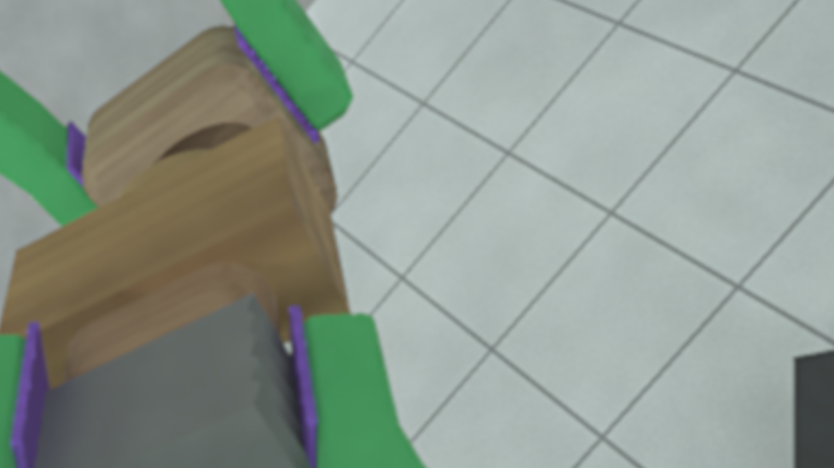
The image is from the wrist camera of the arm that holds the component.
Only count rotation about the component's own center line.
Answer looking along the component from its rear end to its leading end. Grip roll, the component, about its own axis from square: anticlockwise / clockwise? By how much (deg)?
anticlockwise, 25°

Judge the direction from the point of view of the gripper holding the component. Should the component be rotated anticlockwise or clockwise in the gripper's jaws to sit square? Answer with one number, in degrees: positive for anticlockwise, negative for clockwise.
-25

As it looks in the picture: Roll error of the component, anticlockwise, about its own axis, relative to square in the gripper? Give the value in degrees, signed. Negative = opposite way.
25

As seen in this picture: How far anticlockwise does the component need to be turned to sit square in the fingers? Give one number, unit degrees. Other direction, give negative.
-25
